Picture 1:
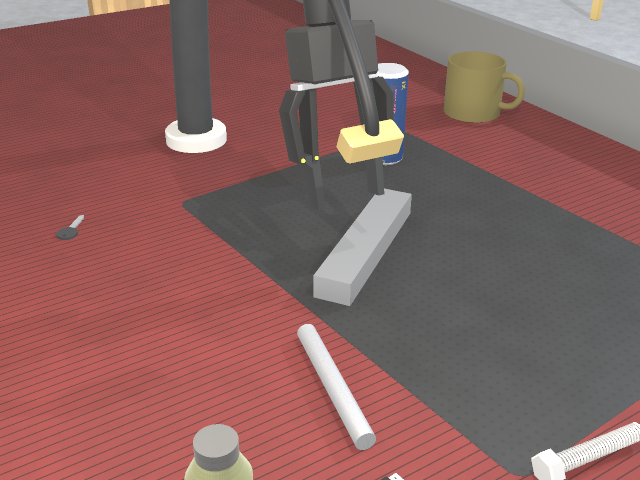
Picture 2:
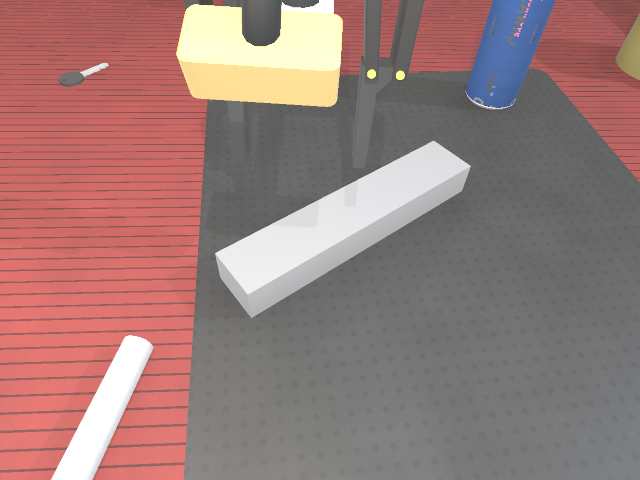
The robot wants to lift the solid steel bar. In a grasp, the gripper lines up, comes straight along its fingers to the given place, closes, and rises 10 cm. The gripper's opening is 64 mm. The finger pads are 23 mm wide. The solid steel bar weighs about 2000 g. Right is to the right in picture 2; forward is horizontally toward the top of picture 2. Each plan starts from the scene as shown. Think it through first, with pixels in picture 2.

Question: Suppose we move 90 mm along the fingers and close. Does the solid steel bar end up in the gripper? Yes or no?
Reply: Open fingertips: (254, 269) and (342, 274)
Their height above the table: 3 mm
Way in: a finger hits the solid steel bar at (354, 233).
Answer: No

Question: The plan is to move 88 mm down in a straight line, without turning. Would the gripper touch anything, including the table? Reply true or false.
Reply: Path of the gripper's tip: (300, 156) to (300, 248)
Height above the table: 90 mm to 2 mm
After 60 mm, a finger hits the solid steel bar at (354, 217).
Answer: true

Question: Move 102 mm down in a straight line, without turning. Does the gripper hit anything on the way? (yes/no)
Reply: Path of the gripper's tip: (300, 156) to (300, 260)
Height above the table: 90 mm to -13 mm
After 59 mm, a finger hits the solid steel bar at (354, 216).
Answer: yes

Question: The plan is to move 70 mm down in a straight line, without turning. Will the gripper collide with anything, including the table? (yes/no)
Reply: Path of the gripper's tip: (300, 156) to (300, 232)
Height above the table: 90 mm to 20 mm
After 60 mm, a finger hits the solid steel bar at (354, 216).
Answer: yes
